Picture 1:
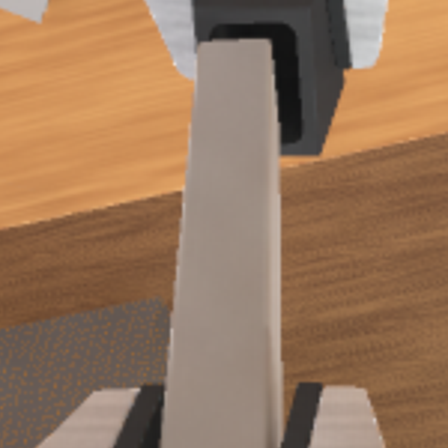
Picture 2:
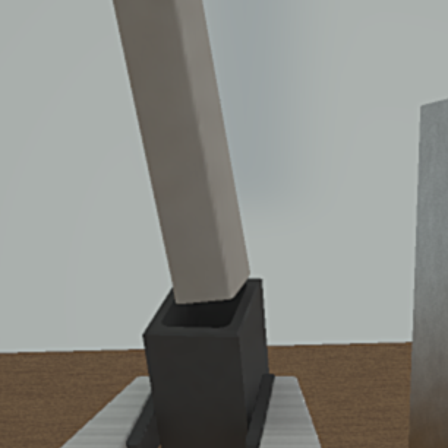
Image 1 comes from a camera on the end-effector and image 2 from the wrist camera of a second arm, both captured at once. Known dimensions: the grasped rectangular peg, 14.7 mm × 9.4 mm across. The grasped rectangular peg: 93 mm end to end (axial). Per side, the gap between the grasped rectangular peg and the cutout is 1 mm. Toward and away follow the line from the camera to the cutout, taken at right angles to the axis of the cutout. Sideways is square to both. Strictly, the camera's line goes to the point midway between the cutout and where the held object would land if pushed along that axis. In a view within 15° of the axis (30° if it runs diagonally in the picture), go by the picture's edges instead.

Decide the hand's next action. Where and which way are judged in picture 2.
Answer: Tilt the grasped rectangular peg's tail end 4° to the right and 11° nearer to the camera, pivoting on its tip. Move the grasped rectangular peg 1.8 mm to the left. Then slide it straight in.
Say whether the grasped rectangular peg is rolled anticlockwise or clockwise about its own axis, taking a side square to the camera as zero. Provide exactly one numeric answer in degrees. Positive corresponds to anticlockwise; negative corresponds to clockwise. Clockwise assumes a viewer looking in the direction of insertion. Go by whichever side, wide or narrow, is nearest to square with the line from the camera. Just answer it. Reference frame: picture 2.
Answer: -18
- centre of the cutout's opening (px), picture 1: (256, 84)
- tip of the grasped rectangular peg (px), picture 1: (239, 91)
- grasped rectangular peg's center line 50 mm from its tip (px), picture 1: (230, 308)
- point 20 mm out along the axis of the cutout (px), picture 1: (231, 133)
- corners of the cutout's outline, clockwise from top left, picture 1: (208, 23), (295, 22), (304, 143), (219, 144)
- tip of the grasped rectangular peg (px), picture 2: (215, 287)
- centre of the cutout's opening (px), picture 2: (206, 302)
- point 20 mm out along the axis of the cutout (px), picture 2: (193, 190)
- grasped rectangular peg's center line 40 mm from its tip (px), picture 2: (166, 35)
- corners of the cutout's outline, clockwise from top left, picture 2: (185, 280), (249, 281), (228, 328), (157, 326)
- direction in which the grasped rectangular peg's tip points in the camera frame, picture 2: [0.12, 0.94, 0.31]
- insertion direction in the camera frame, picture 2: [0.01, 0.88, 0.47]
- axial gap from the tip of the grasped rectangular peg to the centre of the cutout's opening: 3.0 mm
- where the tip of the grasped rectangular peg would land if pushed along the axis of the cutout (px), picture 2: (216, 303)
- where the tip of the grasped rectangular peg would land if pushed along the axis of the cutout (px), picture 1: (243, 84)
